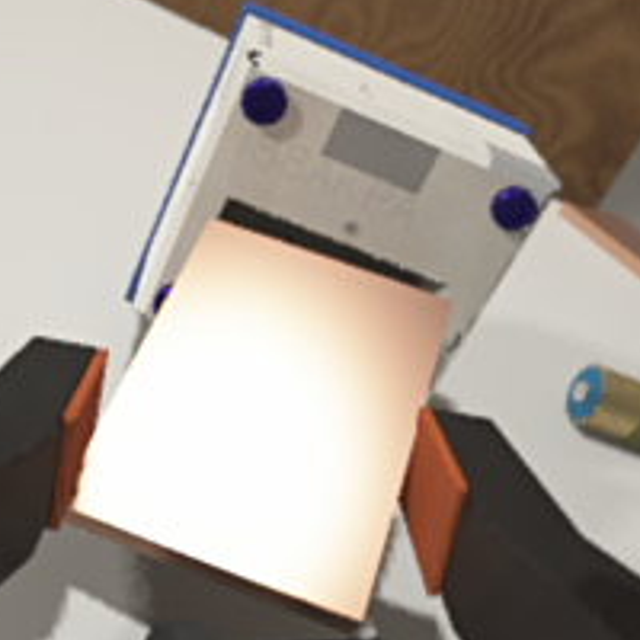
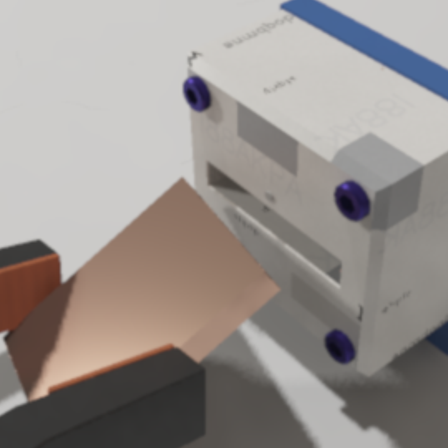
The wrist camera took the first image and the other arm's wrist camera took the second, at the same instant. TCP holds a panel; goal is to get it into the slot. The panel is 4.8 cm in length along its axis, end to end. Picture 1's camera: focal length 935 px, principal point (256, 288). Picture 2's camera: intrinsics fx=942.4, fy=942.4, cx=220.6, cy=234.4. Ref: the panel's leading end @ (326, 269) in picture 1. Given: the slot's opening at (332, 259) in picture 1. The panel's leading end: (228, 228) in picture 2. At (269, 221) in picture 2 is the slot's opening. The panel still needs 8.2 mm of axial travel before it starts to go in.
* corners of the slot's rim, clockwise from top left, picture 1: (228, 197), (448, 287), (430, 318), (213, 232)
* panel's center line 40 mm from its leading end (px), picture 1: (229, 511)
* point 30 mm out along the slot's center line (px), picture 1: (345, 361)
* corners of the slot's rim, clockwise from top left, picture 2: (207, 161), (340, 261), (338, 286), (208, 185)
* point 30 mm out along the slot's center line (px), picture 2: (137, 296)
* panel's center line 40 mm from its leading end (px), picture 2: (65, 373)
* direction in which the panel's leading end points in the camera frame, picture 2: [0.75, -0.67, -0.02]
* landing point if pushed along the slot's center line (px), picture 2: (262, 209)
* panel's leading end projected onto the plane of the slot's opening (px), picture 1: (324, 246)

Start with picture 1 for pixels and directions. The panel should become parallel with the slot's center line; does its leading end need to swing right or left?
left

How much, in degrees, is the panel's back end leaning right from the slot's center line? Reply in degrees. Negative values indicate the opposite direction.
-22

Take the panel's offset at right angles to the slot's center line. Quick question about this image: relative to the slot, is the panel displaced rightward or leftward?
It's displaced leftward.

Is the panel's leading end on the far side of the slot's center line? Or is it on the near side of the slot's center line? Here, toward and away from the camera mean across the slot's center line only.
near side

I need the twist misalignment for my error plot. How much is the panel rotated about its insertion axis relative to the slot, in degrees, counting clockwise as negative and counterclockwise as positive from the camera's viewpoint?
13°

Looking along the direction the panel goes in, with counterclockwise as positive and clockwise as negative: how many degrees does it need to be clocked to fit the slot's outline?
-13°

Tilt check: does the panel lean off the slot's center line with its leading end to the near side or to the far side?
near side

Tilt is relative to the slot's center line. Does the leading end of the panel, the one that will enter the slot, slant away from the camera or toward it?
toward

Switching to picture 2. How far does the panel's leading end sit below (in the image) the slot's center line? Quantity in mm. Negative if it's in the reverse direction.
-3

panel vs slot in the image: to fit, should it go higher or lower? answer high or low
low
